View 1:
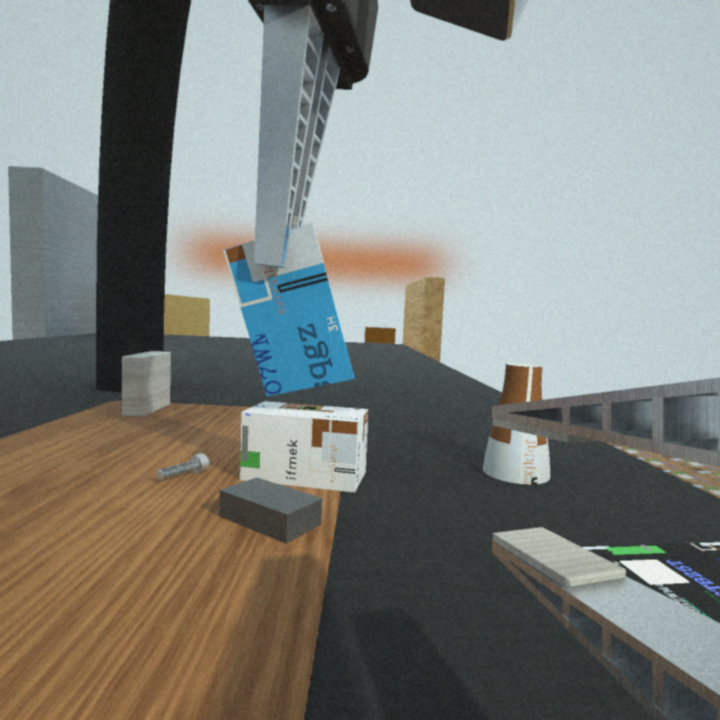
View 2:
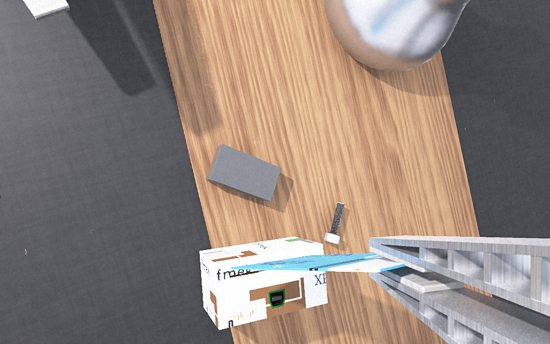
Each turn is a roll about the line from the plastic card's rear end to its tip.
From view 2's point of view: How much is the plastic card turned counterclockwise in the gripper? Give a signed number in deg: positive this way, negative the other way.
-2.2
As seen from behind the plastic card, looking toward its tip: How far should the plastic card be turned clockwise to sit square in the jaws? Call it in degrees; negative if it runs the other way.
-2.2
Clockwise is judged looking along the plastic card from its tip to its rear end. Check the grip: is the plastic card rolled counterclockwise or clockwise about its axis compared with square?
counterclockwise
